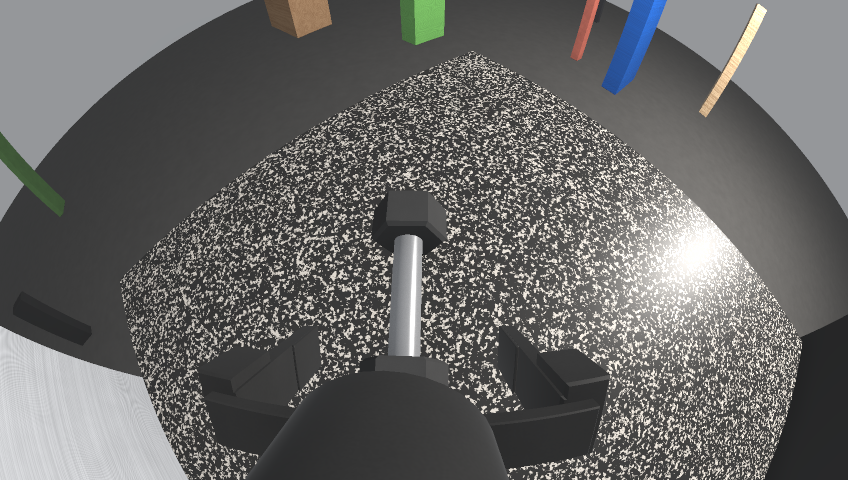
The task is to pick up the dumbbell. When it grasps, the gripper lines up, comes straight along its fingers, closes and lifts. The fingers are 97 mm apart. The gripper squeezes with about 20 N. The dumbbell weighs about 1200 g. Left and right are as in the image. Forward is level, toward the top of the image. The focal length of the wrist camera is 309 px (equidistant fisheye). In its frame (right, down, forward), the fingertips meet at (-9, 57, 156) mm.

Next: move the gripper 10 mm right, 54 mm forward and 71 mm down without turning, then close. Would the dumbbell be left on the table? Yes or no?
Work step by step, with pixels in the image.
Open fingertips: (366, 295) and (486, 293)
Their height above the table: 26 mm
Way in: clear.
The fingers overlap it by 23 mm from their tips.
Width at the pads: 23 mm
Once gripped, the pads press on it head-on.
Weight: about 1200 g
Center of mass: (406, 297)
The pads can hold that.
Answer: No

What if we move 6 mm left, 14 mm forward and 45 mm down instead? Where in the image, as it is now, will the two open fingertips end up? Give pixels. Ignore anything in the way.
(334, 337) and (474, 337)

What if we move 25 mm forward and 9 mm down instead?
(328, 307) and (491, 307)

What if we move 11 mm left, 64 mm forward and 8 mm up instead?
(312, 237) and (473, 235)

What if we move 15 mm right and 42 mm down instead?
(361, 357) and (506, 354)
